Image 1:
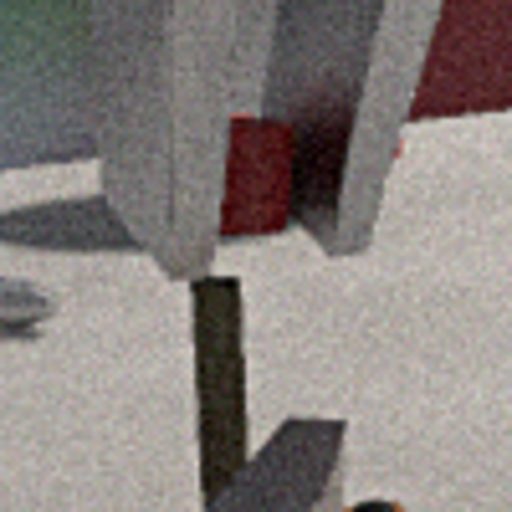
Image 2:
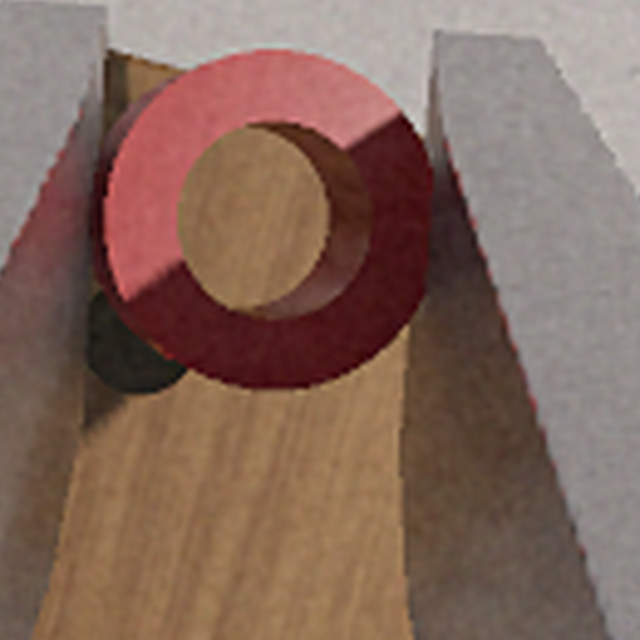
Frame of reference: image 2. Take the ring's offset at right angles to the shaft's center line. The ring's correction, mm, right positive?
-5.0 mm
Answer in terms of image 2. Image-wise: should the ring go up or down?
Down
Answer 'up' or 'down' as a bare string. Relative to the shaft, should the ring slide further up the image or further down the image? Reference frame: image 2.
down
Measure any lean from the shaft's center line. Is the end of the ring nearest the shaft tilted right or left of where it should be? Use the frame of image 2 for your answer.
left
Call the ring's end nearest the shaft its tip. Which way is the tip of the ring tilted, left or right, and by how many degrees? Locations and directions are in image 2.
Left, 7 degrees
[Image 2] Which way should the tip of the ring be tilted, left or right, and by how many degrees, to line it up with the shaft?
Right, 7 degrees
